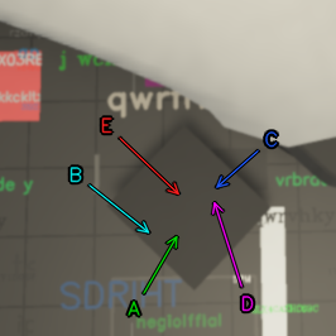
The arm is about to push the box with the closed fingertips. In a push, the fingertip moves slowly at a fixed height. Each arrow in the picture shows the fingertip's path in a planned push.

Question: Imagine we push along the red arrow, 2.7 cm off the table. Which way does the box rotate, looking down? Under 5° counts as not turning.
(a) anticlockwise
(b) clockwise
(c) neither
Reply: c
